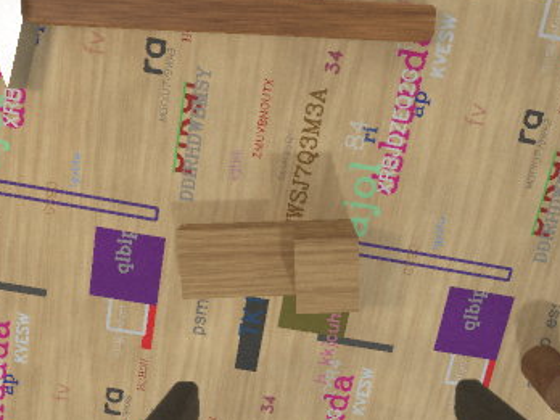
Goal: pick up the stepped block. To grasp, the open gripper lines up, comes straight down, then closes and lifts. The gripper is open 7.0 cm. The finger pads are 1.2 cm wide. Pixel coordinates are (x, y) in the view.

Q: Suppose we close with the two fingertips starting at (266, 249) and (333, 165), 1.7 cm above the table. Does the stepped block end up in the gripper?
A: No.
